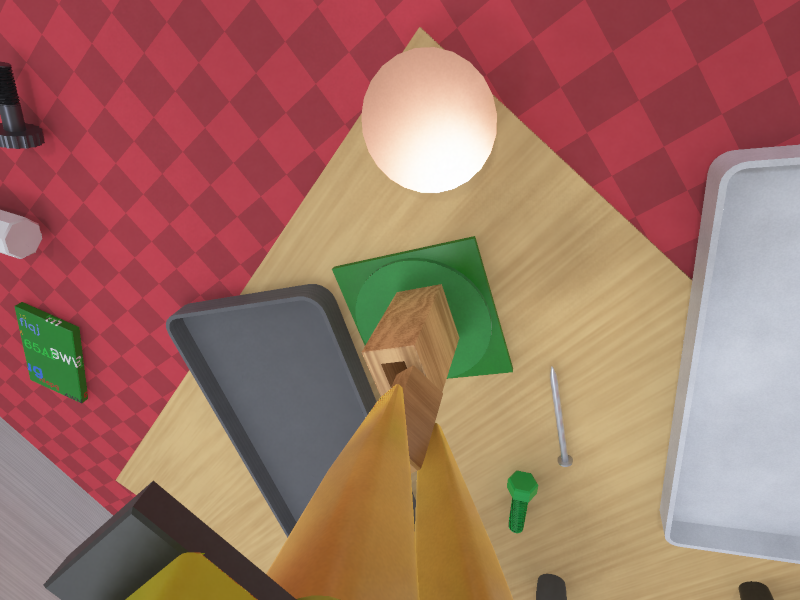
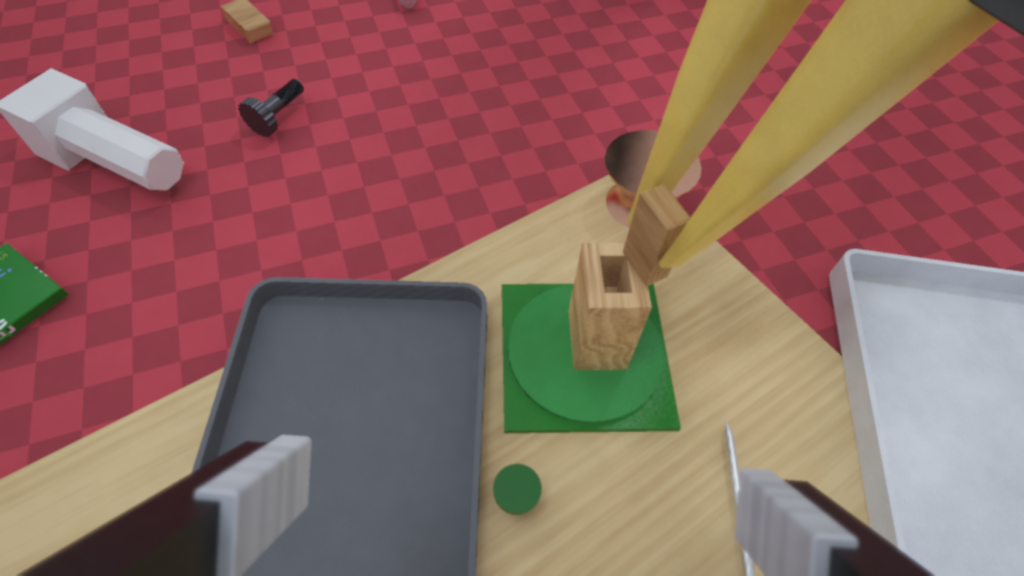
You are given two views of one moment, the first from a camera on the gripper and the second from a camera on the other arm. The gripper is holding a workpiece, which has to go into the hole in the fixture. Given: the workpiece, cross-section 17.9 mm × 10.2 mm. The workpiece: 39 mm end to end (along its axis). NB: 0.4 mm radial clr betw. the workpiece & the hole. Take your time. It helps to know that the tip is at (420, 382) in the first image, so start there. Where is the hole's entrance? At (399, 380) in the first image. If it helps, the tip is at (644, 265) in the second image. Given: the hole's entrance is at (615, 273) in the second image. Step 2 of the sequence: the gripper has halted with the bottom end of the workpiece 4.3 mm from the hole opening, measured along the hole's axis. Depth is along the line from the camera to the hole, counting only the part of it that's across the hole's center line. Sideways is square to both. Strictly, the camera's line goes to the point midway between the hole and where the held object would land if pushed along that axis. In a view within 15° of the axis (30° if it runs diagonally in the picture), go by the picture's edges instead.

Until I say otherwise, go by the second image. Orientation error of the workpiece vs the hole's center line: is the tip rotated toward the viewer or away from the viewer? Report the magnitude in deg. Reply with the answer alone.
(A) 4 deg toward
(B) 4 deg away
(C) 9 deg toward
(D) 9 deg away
B

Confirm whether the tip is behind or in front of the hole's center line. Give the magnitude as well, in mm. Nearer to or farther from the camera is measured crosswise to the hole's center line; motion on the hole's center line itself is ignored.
4.8 mm behind

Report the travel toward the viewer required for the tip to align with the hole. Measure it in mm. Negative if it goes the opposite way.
4.8

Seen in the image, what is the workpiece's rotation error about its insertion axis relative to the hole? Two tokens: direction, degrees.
anticlockwise 24

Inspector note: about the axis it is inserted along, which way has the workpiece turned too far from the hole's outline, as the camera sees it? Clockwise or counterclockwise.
counterclockwise

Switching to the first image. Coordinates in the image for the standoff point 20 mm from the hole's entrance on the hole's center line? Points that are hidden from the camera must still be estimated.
(385, 411)

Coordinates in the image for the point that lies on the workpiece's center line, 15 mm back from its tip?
(411, 409)

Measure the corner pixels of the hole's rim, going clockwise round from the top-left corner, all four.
(380, 363), (404, 361), (418, 396), (395, 398)

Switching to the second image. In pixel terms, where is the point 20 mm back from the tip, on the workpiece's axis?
(654, 237)

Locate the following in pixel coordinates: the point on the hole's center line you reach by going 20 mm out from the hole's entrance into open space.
(624, 242)

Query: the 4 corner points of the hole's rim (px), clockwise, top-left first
(599, 255), (626, 255), (632, 292), (604, 292)

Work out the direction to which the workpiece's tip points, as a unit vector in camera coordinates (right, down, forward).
[-0.01, 0.51, 0.86]

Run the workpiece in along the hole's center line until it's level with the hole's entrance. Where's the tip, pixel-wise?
(642, 272)

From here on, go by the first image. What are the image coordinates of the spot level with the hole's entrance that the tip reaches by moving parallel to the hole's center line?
(422, 376)

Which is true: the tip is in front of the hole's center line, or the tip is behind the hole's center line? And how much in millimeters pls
7.1 mm in front

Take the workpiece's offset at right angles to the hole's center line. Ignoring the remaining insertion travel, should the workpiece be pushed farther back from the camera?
Yes.
